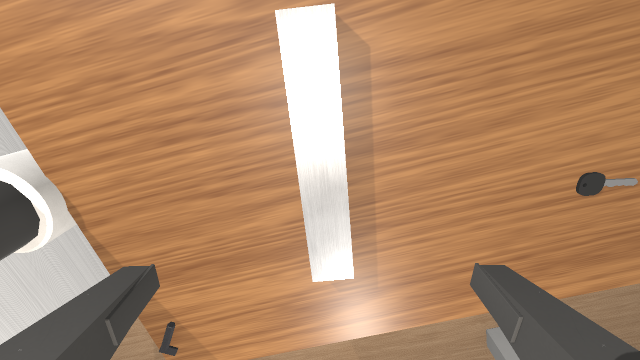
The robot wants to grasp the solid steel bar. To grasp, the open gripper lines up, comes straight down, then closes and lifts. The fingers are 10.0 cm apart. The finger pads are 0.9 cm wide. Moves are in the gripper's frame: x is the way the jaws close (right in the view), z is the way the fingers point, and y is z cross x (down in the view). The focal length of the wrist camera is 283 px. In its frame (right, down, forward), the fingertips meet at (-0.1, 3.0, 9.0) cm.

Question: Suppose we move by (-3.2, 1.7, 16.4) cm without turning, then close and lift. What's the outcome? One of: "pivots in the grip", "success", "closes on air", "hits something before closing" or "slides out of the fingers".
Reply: hits something before closing

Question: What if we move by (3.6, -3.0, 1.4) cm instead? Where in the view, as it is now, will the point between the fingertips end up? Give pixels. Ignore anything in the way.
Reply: (425, 170)

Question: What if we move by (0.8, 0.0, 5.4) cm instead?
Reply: (332, 200)
